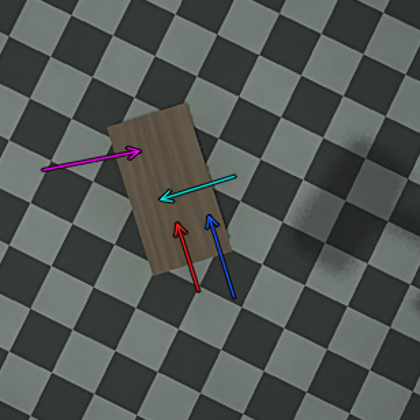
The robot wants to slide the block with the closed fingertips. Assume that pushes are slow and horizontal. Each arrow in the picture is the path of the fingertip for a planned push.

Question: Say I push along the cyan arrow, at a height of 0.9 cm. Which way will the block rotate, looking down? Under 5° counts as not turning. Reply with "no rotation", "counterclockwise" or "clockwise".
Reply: clockwise
